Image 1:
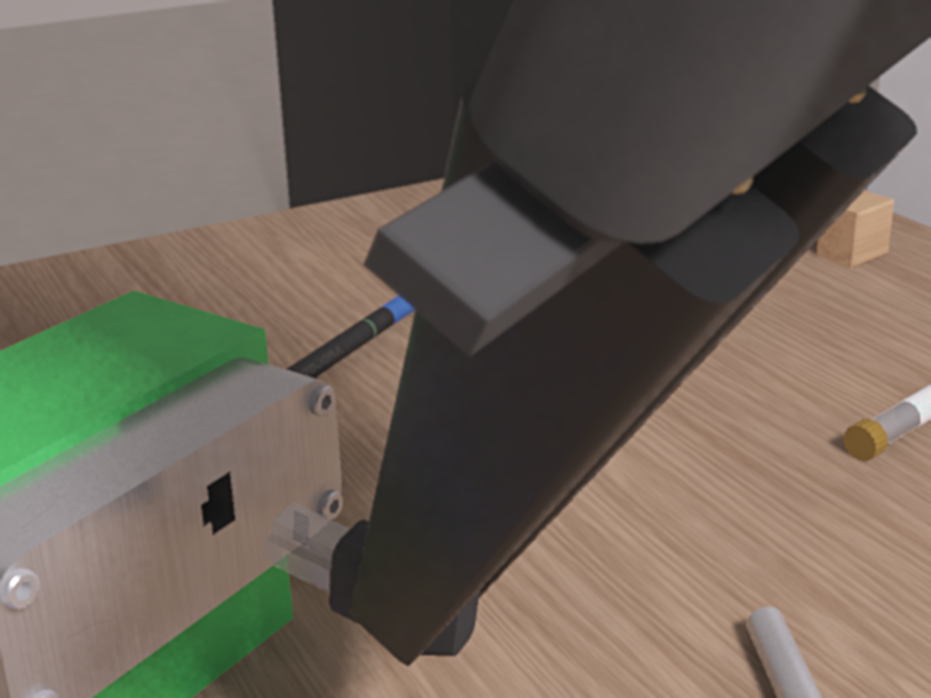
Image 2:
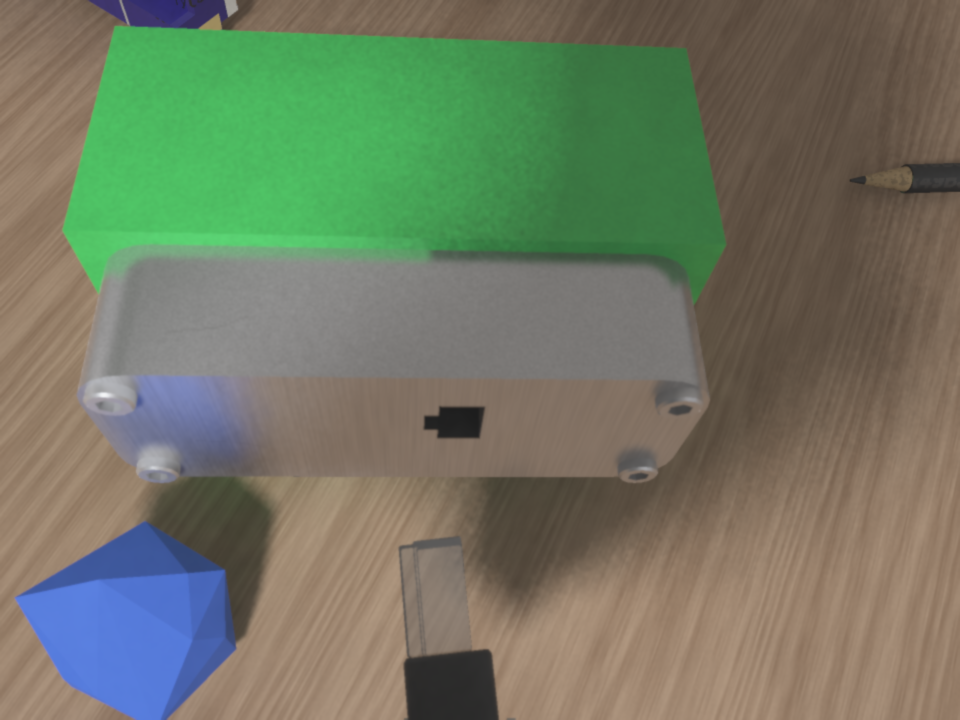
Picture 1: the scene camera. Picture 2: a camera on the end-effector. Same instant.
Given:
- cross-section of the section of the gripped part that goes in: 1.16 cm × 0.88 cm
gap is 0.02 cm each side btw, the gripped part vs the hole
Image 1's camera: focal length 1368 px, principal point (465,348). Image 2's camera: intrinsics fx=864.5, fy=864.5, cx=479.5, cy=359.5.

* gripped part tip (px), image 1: (281,533)
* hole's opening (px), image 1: (221,503)
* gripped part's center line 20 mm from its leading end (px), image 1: (368,574)
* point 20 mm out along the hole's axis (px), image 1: (295,532)
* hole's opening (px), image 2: (460,423)
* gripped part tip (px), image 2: (438,543)
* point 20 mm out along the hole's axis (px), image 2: (462,548)
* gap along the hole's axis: 19.7 mm
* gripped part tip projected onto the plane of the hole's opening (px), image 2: (437,418)
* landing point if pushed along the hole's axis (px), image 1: (208,504)
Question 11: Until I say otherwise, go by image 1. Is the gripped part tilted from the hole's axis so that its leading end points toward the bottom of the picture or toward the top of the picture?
up
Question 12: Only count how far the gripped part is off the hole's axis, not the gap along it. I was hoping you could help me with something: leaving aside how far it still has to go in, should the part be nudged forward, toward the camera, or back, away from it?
back
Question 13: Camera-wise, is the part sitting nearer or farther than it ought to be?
nearer
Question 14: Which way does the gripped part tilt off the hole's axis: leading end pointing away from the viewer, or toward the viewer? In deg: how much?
11° toward
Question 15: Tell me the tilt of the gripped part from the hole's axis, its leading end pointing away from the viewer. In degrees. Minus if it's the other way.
-11
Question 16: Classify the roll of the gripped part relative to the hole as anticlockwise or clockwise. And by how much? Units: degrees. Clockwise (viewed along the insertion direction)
4° anticlockwise
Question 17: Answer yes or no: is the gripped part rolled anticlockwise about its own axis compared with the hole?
yes
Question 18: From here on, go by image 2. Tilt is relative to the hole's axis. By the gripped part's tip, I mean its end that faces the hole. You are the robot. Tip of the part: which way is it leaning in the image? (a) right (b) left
b
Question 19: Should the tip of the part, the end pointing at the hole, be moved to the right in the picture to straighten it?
Yes
